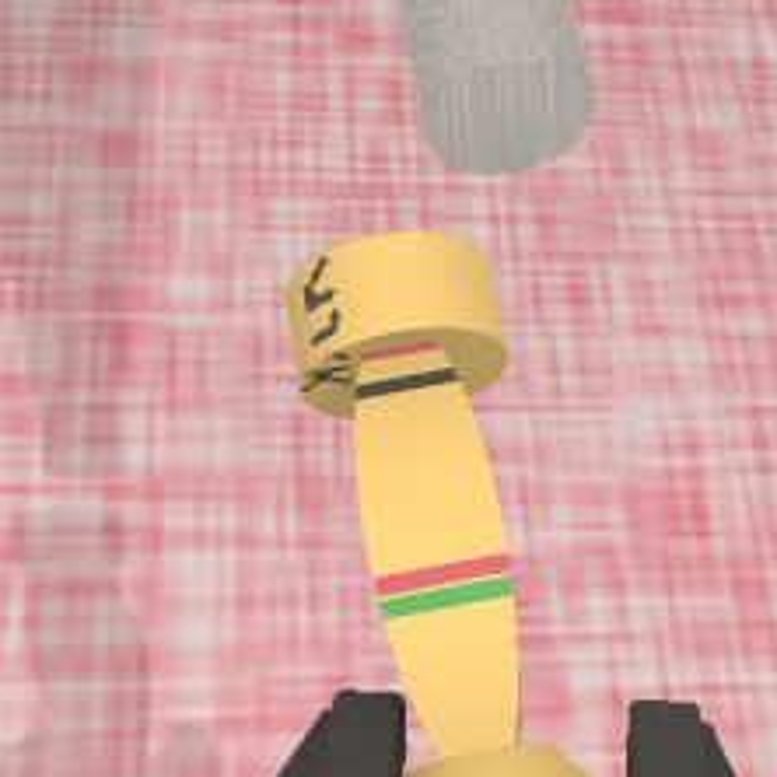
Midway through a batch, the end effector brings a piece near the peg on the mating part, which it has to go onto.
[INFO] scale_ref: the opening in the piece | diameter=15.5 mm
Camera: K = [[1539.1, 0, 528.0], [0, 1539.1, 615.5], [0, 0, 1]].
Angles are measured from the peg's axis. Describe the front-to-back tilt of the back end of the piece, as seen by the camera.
Leaning away from the camera
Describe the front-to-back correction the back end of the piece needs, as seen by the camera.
Leaning toward the camera
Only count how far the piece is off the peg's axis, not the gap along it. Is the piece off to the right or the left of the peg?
It's off to the left.
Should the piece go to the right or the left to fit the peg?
It should go to the right.
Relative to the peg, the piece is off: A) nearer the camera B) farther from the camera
B
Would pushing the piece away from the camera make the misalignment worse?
Yes
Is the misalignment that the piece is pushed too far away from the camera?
Yes
